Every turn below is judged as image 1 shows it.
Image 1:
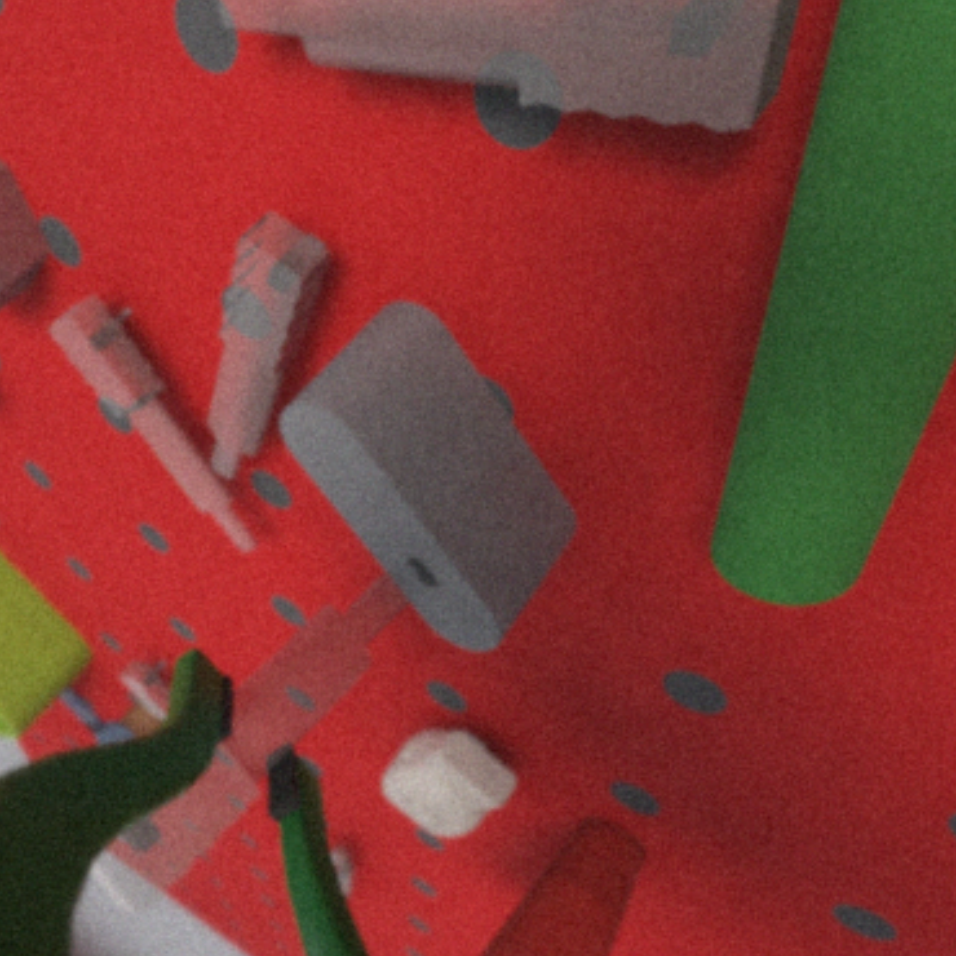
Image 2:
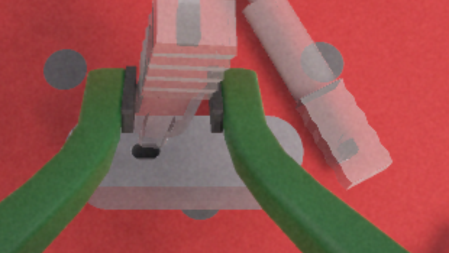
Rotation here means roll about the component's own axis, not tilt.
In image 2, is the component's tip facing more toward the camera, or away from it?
away
